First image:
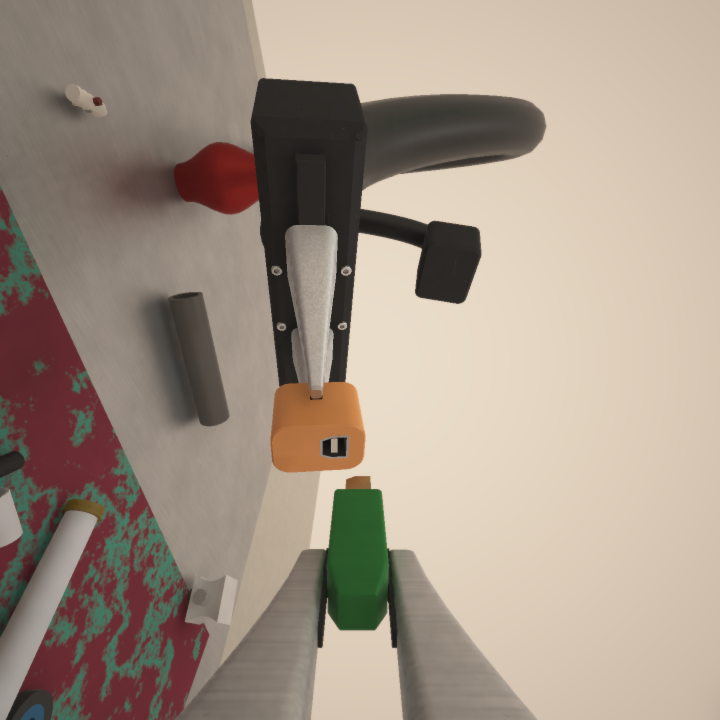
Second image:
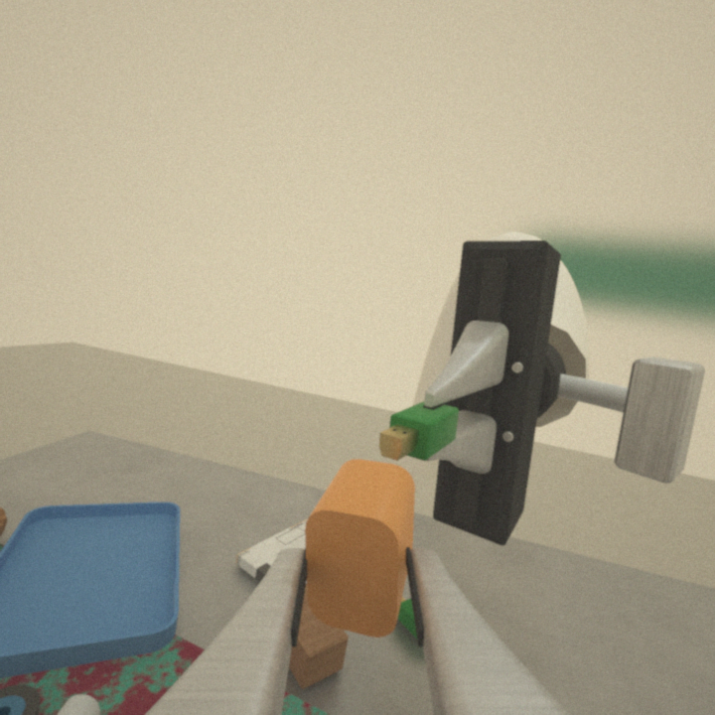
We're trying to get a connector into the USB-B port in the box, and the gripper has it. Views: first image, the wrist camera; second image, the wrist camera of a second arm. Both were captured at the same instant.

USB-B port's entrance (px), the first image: [334, 447]
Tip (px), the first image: [358, 487]
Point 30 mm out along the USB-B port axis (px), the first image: [341, 526]
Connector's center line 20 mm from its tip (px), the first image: [357, 530]
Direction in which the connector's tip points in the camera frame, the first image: [0.00, -0.26, 0.97]
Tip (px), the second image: [389, 447]
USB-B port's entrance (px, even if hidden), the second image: [379, 495]
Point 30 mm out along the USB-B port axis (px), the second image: [399, 446]
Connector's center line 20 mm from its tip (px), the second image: [418, 431]
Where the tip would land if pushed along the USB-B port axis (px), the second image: [377, 475]
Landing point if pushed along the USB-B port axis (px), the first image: [352, 447]
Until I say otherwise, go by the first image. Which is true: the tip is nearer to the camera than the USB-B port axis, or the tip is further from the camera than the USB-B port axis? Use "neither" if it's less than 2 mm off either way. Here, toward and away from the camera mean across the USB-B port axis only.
neither
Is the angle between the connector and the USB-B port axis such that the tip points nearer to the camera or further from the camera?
Further
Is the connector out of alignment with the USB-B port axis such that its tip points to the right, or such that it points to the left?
Right
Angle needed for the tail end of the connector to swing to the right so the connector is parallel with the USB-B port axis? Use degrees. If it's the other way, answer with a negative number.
5
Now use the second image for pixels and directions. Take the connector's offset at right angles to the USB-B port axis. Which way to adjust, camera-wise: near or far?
Far.
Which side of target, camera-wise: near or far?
Near.
